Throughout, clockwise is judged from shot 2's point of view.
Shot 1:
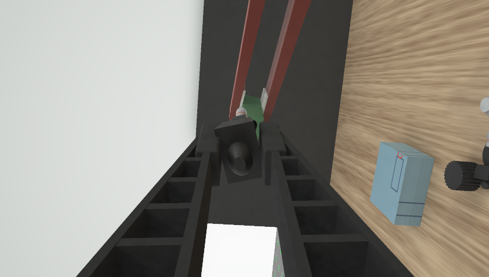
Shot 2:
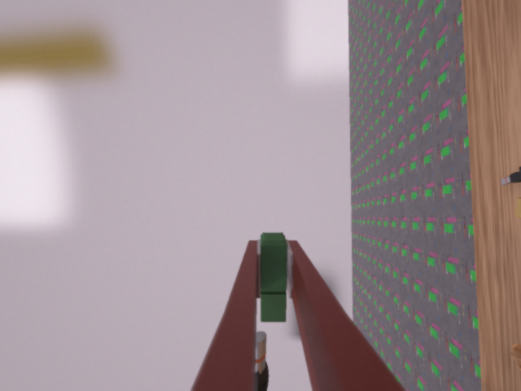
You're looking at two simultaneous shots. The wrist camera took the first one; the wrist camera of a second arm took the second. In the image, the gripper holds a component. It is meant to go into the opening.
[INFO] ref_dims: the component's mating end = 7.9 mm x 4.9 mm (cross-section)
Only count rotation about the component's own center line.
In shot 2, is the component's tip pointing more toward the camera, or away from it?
Toward

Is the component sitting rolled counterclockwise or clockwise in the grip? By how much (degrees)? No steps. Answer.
Clockwise, 12°
